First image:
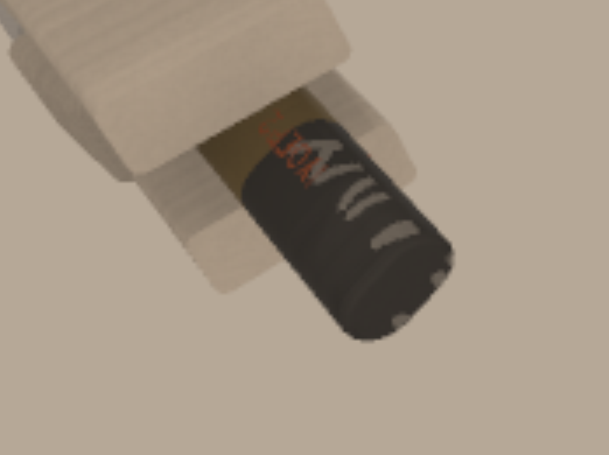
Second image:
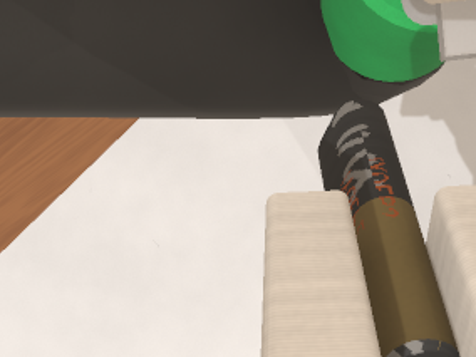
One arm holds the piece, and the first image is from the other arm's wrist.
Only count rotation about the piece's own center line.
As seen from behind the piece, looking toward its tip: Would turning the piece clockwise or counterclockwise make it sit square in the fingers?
counterclockwise
